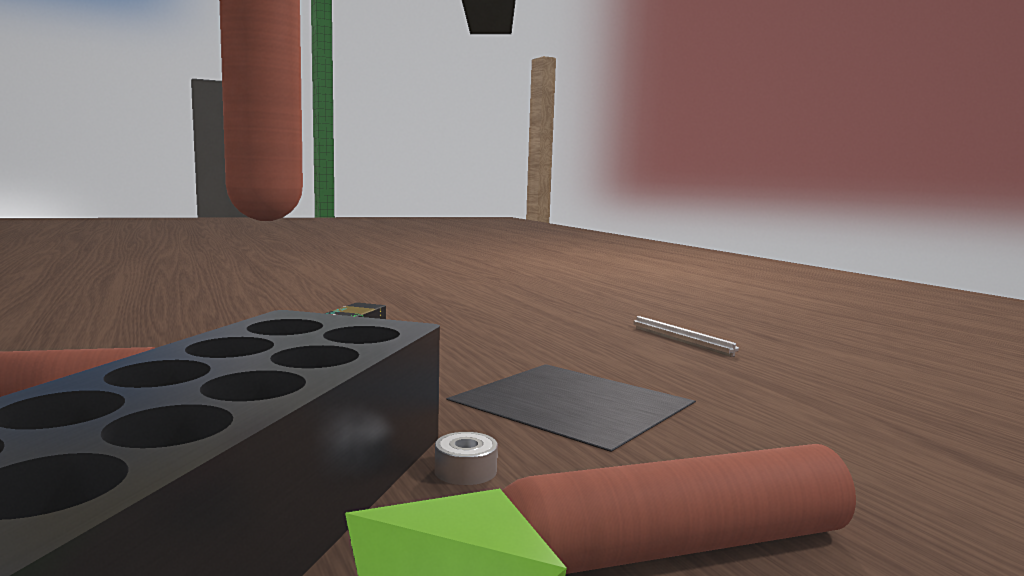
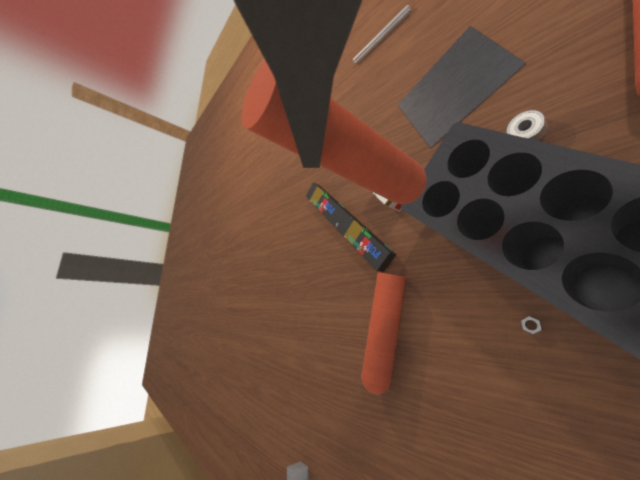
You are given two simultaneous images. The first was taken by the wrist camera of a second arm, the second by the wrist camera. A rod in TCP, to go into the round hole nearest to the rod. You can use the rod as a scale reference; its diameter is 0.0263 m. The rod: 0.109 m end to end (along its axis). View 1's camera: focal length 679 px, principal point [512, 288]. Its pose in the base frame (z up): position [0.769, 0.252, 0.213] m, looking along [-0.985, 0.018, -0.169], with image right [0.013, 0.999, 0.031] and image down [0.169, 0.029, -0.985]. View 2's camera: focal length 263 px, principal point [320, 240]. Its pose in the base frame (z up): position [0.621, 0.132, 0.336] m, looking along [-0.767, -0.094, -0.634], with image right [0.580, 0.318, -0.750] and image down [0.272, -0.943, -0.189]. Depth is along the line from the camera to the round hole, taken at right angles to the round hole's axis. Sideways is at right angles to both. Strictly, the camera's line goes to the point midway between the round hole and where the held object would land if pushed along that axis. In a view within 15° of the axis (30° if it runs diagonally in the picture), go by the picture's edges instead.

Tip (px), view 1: [265, 220]
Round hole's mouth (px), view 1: [285, 326]
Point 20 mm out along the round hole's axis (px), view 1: [284, 275]
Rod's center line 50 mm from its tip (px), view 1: [262, 78]
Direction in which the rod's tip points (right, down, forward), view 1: [-0.04, 0.98, 0.17]
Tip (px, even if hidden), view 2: [414, 188]
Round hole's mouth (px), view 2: [439, 199]
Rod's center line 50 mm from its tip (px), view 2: [362, 157]
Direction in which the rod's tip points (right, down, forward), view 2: [0.75, 0.19, 0.64]
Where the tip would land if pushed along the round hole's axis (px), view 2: [443, 206]
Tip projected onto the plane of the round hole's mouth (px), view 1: [269, 329]

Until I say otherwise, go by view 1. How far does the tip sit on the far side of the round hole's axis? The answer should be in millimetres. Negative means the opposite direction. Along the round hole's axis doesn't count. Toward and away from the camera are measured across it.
-2.9

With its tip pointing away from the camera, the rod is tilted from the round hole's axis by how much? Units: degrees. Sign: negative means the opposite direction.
0

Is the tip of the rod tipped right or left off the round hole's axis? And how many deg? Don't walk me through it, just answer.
0 deg

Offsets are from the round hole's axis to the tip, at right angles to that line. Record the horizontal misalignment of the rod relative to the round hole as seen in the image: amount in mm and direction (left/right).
5.9 mm left

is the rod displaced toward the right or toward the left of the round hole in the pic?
toward the left

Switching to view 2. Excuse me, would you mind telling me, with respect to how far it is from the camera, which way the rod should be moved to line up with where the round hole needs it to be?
Farther from the camera

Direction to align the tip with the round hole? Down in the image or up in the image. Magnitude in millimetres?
Up, 2.9 mm

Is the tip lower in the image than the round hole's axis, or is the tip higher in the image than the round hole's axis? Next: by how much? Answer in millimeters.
Lower, 2.9 mm
